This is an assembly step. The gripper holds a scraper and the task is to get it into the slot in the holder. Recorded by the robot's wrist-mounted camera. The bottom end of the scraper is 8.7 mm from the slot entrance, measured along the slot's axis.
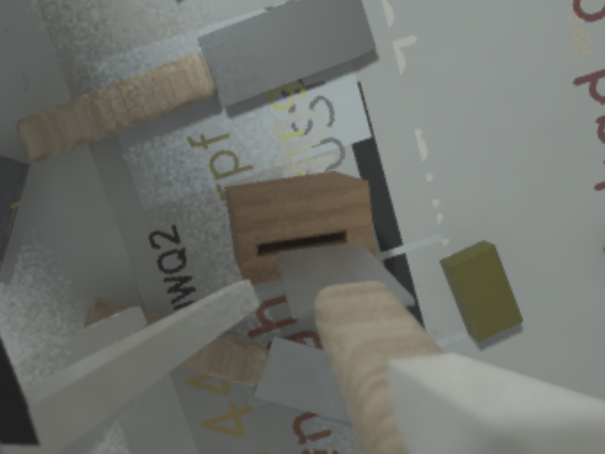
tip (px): [317, 248]
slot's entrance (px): [303, 244]
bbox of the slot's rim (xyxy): [257, 231, 348, 257]
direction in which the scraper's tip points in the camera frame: [-0.01, -0.20, 0.98]
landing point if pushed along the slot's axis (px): [312, 243]

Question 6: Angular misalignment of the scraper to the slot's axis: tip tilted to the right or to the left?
right

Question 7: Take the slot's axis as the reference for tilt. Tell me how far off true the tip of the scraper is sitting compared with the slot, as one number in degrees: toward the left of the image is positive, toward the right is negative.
-4.5°

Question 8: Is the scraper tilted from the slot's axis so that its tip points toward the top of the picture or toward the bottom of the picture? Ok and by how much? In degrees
1.2° up

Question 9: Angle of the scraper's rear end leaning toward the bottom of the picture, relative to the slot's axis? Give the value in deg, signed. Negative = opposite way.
+1.2
